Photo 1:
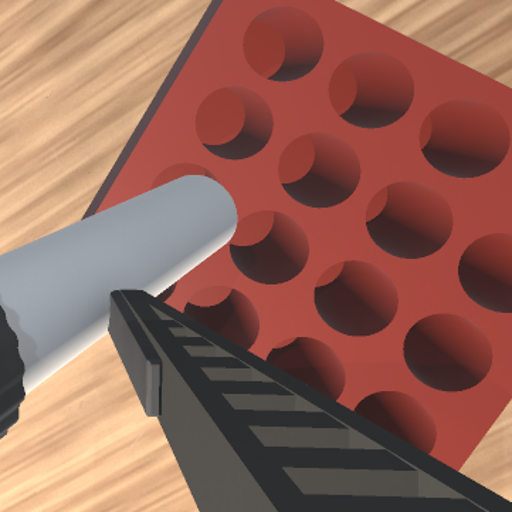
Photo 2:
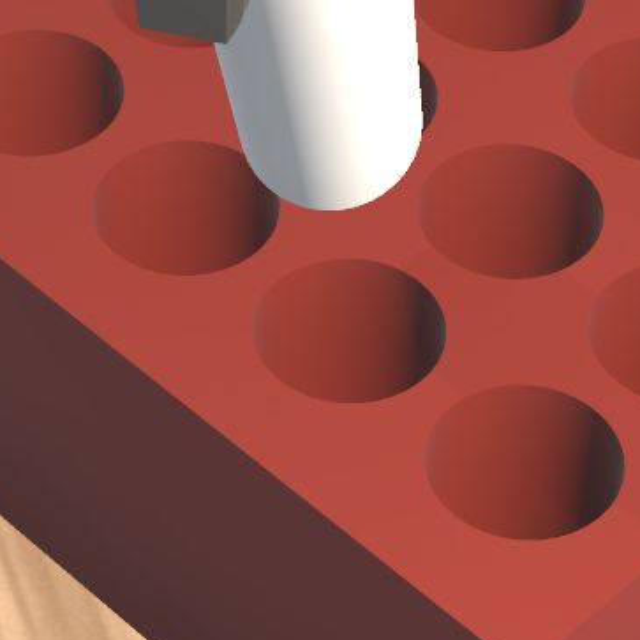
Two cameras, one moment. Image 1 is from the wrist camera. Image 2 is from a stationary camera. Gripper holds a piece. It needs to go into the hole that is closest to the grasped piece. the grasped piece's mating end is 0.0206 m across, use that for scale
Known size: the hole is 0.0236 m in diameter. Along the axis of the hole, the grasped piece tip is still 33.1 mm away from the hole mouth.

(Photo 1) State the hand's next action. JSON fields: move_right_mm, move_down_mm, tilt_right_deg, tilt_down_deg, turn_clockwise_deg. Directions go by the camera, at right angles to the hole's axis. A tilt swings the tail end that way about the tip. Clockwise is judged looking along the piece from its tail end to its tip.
{"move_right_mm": -0.2, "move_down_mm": 2.9, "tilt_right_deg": 27, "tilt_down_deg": -3, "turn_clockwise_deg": 0}
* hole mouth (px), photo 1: (186, 199)
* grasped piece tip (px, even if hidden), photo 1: (199, 211)
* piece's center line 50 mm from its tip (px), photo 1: (109, 264)
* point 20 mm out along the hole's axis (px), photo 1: (193, 212)
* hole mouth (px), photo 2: (349, 329)
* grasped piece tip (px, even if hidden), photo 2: (331, 125)
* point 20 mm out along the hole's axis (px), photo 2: (353, 213)
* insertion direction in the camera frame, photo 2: [-0.02, 0.62, 0.79]
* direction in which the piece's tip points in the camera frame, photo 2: [0.05, 0.19, 0.98]
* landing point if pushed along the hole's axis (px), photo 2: (326, 323)
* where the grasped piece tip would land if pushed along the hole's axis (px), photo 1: (187, 190)

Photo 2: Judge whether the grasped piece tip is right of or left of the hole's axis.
left

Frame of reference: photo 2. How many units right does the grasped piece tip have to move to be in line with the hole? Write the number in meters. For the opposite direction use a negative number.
0.003
